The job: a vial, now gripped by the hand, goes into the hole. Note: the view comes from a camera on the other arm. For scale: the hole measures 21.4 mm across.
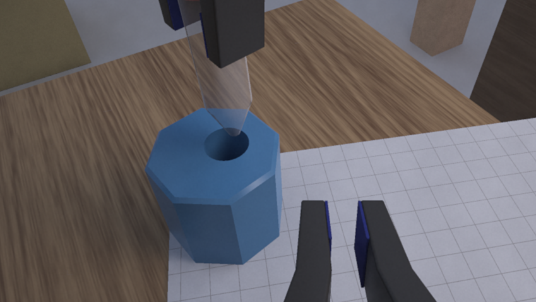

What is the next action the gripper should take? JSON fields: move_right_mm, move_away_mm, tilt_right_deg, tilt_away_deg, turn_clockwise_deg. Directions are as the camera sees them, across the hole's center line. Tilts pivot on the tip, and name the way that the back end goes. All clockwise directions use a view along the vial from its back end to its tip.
{"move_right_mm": -4.5, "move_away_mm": 2.8, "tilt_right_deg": 1, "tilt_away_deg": -3, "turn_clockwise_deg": 0}
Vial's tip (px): (234, 132)
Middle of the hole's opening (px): (226, 143)
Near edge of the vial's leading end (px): (235, 136)
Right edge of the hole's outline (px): (248, 139)
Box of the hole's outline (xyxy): [203, 127, 248, 160]
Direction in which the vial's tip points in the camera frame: [0.05, 0.72, 0.70]
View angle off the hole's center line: 44°
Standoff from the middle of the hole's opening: 9.4 mm
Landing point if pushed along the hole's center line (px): (236, 146)
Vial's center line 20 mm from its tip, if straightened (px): (229, 98)
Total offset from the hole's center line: 5.3 mm
